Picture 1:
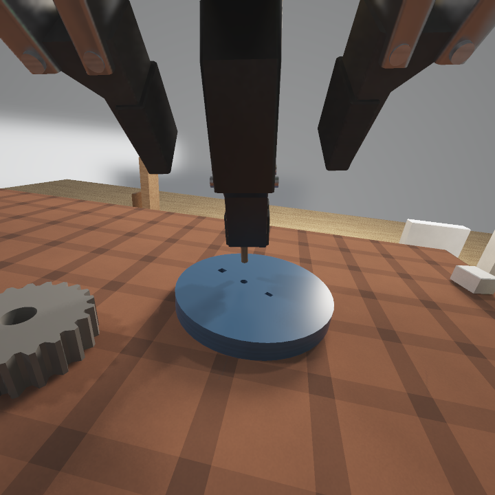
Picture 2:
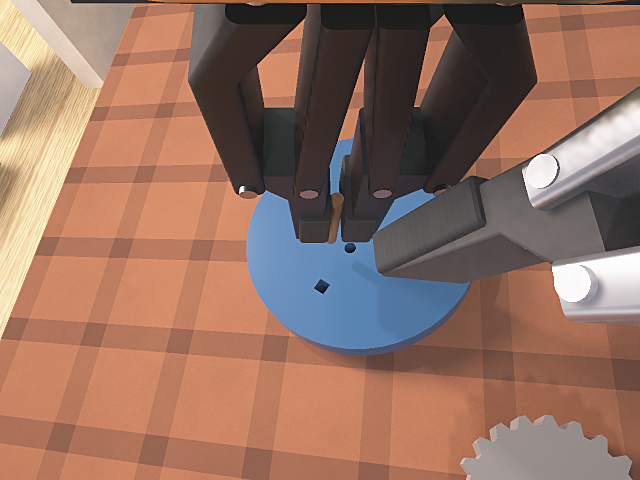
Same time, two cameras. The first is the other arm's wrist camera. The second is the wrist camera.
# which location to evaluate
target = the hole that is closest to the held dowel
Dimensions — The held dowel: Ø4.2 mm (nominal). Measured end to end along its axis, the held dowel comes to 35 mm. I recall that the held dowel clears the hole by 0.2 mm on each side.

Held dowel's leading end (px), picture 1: (244, 261)
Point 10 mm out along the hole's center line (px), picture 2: (346, 236)
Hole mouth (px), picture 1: (243, 281)
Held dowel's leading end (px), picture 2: (330, 238)
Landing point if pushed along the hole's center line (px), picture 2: (335, 251)
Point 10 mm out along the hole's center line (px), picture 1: (245, 267)

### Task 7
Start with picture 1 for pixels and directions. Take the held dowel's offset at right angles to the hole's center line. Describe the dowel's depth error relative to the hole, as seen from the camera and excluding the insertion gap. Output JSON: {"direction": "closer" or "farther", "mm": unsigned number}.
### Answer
{"direction": "farther", "mm": 5.7}

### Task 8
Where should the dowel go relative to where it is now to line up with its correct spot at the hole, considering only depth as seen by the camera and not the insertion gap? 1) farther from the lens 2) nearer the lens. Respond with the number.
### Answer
2

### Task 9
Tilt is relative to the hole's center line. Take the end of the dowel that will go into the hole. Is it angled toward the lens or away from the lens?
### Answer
Away from the lens

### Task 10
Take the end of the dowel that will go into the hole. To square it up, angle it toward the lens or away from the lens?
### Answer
Toward the lens
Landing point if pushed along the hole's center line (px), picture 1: (243, 276)
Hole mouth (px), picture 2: (350, 247)

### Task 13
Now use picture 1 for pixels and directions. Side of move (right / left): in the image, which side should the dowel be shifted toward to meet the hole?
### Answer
Right
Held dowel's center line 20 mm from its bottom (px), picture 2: (334, 217)
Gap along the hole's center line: 11.3 mm
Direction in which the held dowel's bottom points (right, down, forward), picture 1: [0.02, 0.81, 0.58]
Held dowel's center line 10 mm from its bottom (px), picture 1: (244, 248)

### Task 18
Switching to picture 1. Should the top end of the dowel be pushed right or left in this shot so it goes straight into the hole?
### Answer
Right.

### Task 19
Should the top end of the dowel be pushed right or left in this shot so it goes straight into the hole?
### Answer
Right.
